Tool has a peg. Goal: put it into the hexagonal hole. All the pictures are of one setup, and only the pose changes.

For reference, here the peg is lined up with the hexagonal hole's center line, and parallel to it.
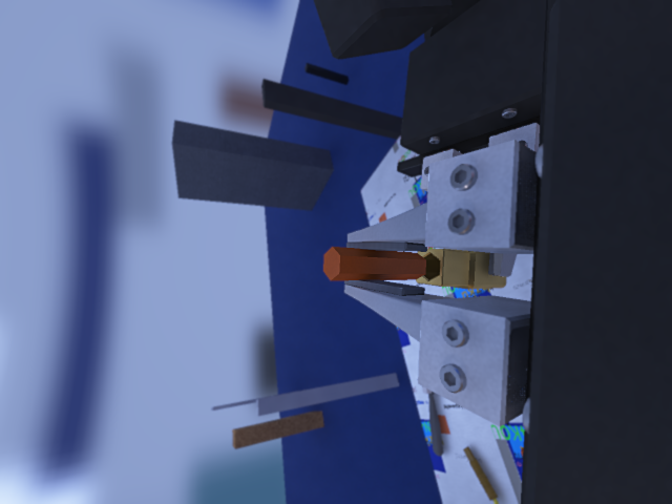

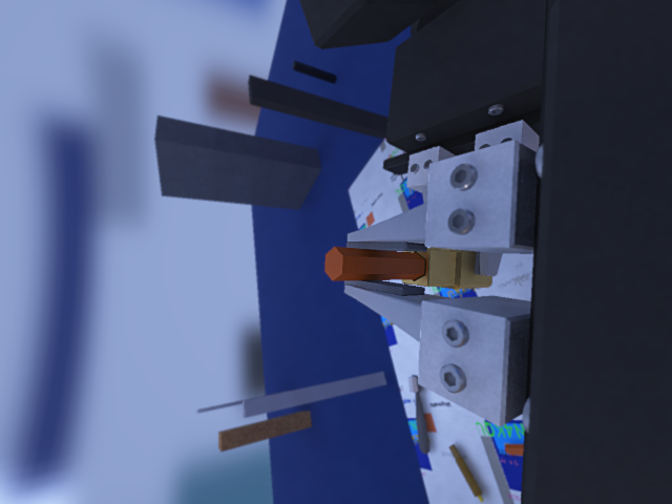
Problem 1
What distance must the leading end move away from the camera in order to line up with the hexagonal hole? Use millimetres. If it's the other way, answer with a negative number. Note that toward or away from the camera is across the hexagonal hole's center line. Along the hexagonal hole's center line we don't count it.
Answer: 0.0
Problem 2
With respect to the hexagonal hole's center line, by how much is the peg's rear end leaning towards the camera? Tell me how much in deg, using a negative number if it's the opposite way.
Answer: 0
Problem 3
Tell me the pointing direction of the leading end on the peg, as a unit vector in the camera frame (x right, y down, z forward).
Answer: [0.81, 0.05, 0.59]

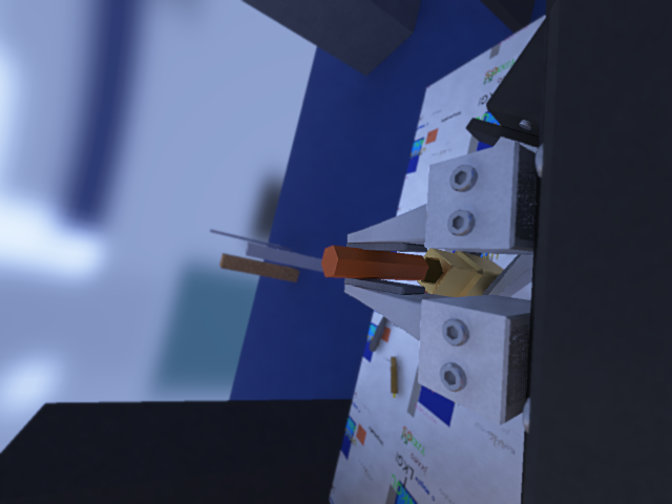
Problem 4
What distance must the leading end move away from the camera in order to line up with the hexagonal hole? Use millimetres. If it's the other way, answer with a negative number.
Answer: -1.4
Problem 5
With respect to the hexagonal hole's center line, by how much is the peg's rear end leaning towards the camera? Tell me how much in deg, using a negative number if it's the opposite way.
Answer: -4
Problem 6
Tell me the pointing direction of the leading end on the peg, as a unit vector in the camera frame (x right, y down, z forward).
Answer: [0.85, 0.08, 0.51]

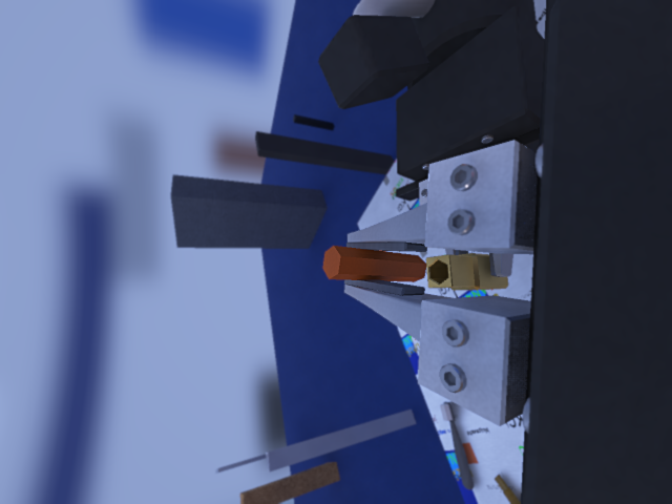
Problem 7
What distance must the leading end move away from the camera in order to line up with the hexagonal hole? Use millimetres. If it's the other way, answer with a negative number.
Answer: 7.1
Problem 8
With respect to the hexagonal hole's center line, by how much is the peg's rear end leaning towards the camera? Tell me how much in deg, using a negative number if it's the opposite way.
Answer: 0
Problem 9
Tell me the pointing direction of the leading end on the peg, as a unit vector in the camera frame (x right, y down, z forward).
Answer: [0.83, 0.08, 0.55]

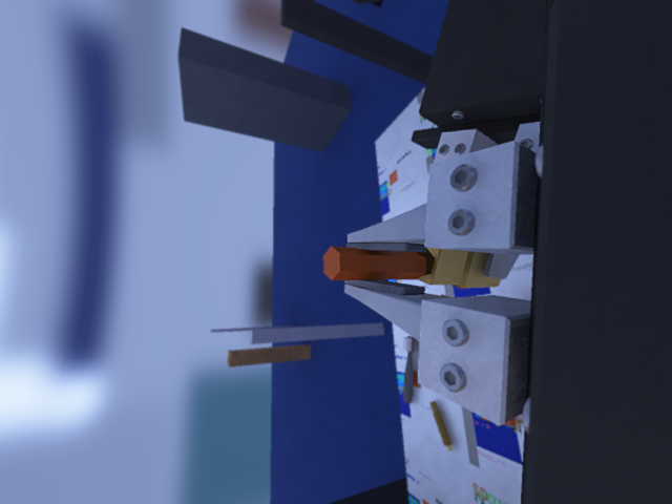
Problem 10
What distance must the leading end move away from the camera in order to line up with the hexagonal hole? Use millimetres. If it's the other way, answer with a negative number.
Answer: -1.9
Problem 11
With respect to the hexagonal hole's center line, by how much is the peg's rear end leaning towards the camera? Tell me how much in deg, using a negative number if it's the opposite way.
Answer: 0
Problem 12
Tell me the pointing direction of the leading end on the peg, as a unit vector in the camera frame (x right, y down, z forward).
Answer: [0.83, 0.05, 0.55]

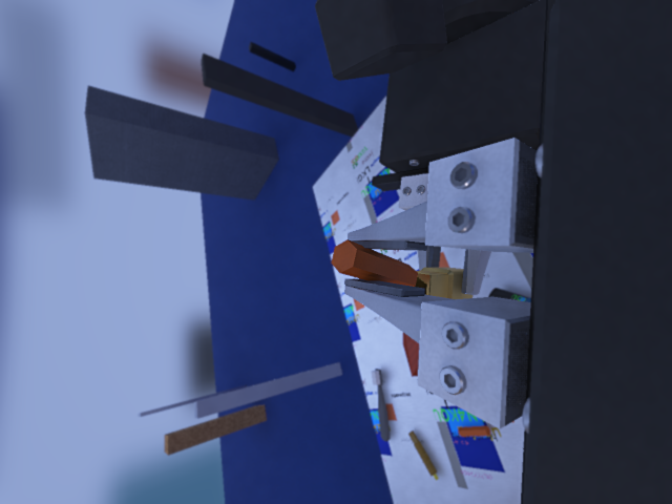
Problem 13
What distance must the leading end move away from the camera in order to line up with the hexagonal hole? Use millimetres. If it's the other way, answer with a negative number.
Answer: 1.0
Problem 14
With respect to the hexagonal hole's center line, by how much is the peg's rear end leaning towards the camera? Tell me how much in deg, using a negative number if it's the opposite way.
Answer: 3
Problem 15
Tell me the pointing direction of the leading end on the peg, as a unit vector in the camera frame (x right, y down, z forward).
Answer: [0.67, 0.23, 0.71]

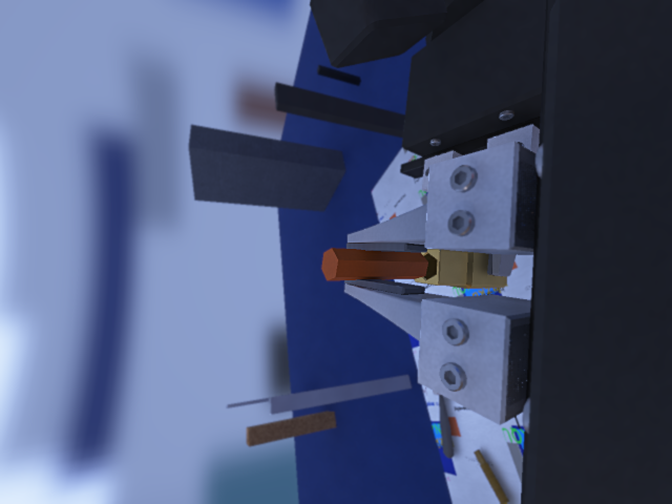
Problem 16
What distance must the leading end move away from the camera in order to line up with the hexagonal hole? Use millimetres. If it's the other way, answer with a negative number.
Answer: 3.8
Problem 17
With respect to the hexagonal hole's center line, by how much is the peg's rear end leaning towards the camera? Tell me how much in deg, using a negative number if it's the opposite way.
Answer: 0
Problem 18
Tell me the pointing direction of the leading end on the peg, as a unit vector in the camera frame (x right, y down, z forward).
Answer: [0.85, 0.04, 0.52]

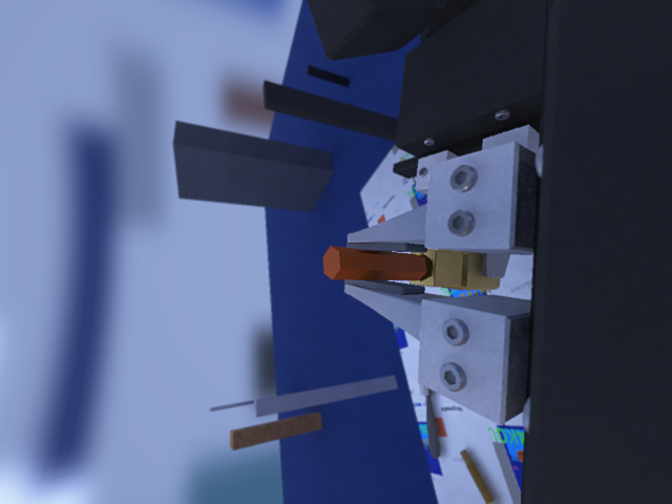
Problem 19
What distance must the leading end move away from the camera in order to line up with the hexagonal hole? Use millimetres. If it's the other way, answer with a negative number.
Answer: 1.8
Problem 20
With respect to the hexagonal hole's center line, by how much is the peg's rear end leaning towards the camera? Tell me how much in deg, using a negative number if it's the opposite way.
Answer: 0
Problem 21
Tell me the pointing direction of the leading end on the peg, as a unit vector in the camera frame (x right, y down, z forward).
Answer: [0.83, 0.07, 0.55]
